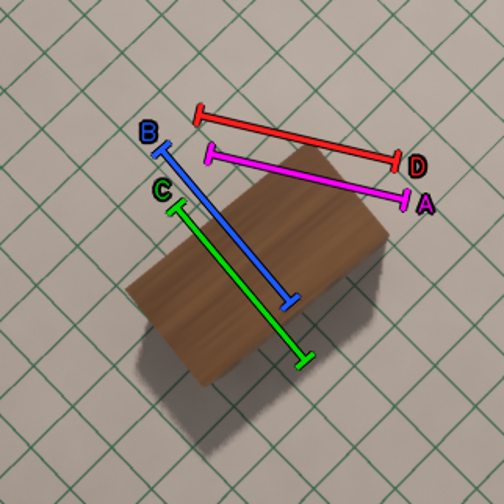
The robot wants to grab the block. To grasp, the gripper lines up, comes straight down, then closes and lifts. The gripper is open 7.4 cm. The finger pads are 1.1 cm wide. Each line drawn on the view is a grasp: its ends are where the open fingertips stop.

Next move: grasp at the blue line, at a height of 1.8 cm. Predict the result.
A finger hits the block on the way in.
